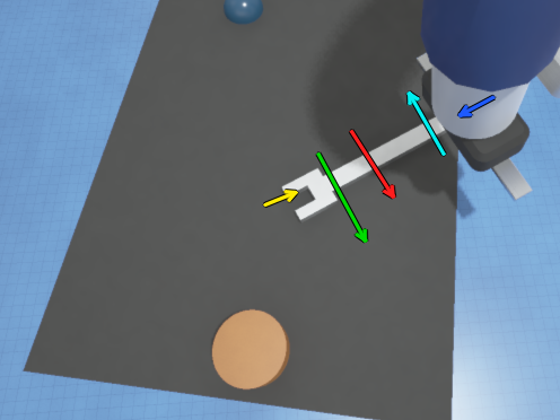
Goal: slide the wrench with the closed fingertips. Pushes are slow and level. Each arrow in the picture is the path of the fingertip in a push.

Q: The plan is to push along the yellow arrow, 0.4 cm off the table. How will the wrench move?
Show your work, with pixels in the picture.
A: The push goes from (265, 204) to (295, 192).
In the picture, it goes mostly right.
The center of mass is at (374, 160).
The push's line passes through the center of mass.
Pushing right, through the center of mass, slides it with almost no turn.
Answer: It slides along with almost no turn.
